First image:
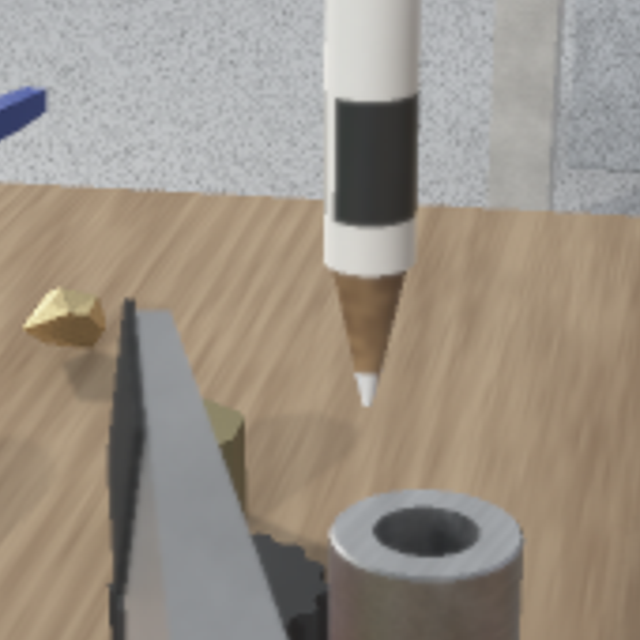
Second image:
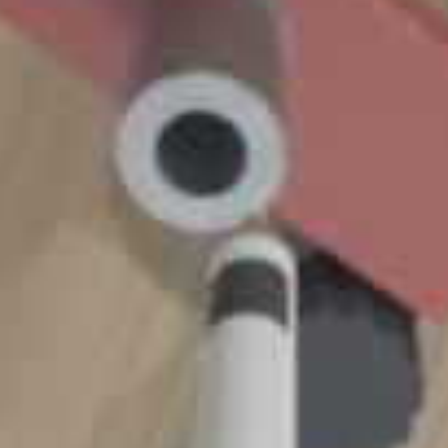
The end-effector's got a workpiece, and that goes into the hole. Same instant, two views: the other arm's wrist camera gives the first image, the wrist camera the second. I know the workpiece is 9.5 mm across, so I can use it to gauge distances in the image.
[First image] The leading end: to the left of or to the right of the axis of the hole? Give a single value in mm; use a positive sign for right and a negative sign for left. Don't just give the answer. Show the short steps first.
Leading end at [367, 405], hole at [426, 531]
Gap along the axis ≈ 16.5 mm
Pushed straight in, it lands at [365, 540]
Its miss has a component of 60.7 px left
Scale that way ≈ 9.06 px/mm
Offset = 60.7 / 9.06 = 6.7 mm
Final answer: -6.7

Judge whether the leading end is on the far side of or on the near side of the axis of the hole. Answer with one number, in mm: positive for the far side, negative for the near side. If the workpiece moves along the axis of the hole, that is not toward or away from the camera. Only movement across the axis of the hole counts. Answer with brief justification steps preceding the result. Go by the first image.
The first image: leading end at [367, 405], hole at [426, 531]
The second image: leading end at [255, 206], hole at [201, 154]
Let g be the gap along the axis, d the offset away from the first image's camera, and s the offset to the right in the first image
s ≈ -6.7 mm
In the first image it looks 13.3 mm out along the axis: 0.88 g + 0.47 d + 0.01 s = 13.3
In the second image it looks 5.2 mm out along the axis: 0.42 g + 0.9 d - 0.1 s = 5.2
Solving: g = 16.7 mm, d = -2.7 mm
Final answer: -2.7
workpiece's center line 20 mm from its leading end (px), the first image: [370, 229]
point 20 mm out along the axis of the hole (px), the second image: [194, 226]
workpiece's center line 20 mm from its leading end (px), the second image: [251, 287]
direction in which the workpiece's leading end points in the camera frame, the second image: [-0.05, -0.61, 0.79]
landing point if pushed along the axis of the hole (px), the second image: [258, 148]
